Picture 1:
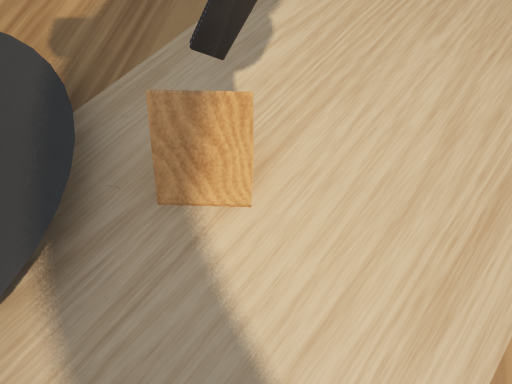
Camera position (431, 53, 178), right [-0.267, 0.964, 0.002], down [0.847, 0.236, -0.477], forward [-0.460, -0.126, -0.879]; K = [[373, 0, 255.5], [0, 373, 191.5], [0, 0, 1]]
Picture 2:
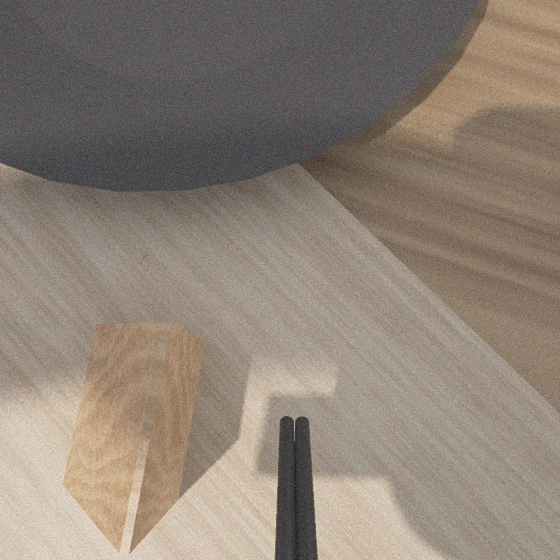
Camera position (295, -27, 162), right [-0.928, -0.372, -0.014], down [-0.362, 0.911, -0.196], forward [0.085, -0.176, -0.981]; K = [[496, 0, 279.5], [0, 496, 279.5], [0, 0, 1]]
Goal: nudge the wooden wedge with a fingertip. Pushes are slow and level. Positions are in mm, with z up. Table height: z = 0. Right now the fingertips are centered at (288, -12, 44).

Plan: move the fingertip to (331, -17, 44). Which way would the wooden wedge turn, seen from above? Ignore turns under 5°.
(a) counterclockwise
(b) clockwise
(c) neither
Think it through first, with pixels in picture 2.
The push goes from (293, 450) to (131, 362).
In picture 2, it goes mostly left.
The center of mass is at (137, 415). Projected to the push's height, it's at (104, 423).
The push's line passes above the center of mass.
Pushing left, above the center of mass, turns it counterclockwise.
Answer: a
